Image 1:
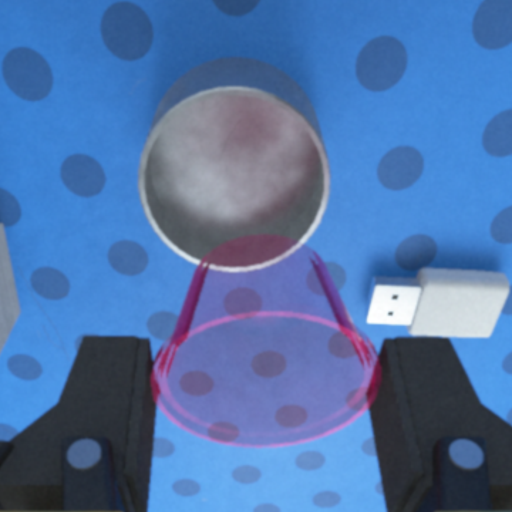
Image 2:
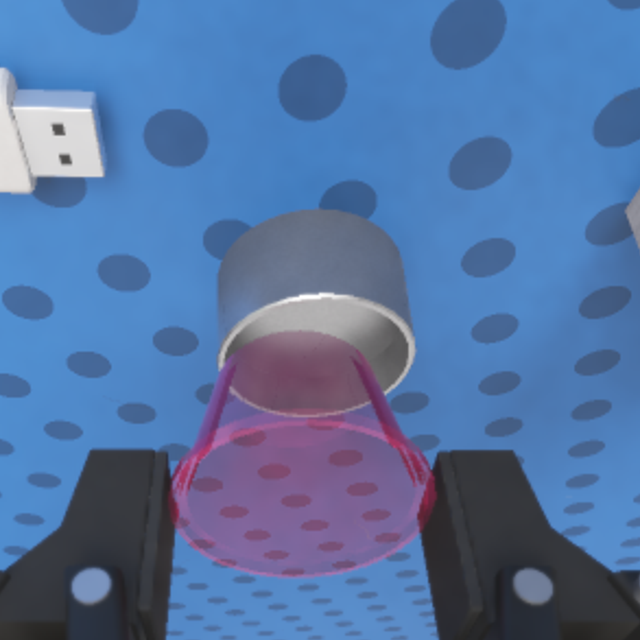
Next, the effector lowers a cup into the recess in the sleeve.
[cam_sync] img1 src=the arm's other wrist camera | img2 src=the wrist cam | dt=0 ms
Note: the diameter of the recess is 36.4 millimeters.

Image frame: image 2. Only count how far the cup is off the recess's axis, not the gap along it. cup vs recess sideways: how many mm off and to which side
4 mm, left
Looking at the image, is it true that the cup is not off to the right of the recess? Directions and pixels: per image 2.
Yes
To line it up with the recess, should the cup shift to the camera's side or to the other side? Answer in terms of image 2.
the other side
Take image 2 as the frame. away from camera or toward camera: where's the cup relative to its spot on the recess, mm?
toward camera, 14 mm
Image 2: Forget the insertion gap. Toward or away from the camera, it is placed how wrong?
Too much toward the camera
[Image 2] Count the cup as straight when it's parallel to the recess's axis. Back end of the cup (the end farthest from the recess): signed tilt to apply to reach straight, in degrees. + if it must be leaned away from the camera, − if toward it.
11°
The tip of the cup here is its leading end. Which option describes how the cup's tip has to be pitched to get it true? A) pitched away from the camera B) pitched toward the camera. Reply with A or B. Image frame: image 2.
B
